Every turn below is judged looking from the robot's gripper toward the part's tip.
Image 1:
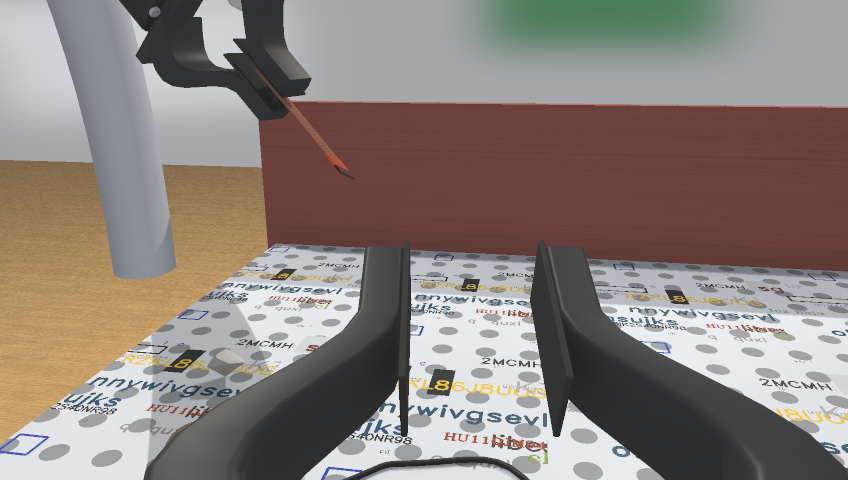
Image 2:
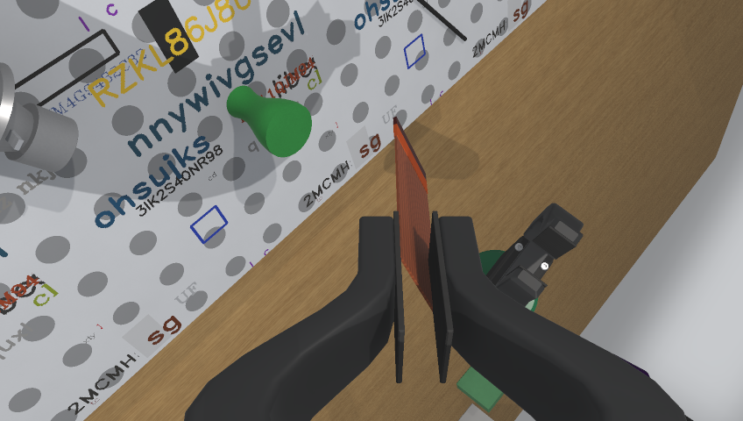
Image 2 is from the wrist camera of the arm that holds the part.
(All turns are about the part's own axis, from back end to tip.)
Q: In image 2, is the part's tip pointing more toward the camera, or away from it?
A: away

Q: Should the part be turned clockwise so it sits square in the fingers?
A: yes

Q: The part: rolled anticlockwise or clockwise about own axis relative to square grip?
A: anticlockwise
